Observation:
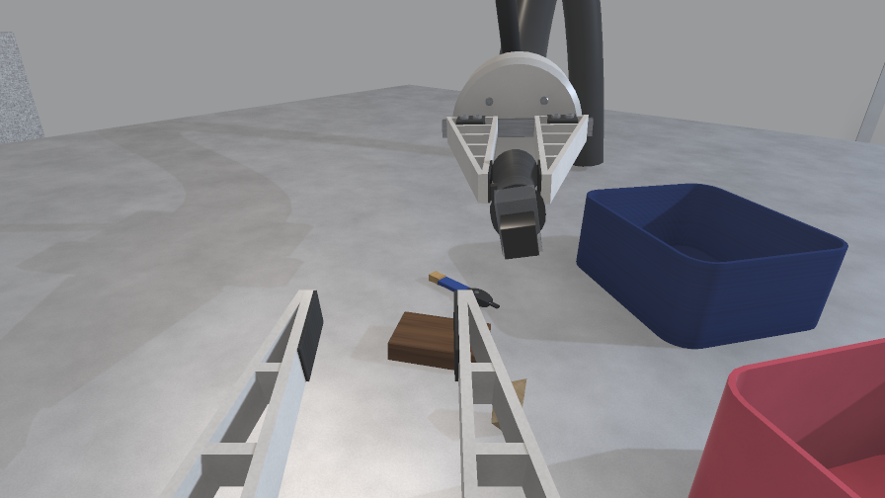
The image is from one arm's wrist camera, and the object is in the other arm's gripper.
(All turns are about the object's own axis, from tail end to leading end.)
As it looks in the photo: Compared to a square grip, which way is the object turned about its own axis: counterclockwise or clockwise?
counterclockwise

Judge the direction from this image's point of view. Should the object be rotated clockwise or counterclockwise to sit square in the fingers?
clockwise

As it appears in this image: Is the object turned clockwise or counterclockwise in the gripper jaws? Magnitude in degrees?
9° counterclockwise

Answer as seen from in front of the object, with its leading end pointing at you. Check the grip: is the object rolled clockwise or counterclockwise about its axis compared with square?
counterclockwise
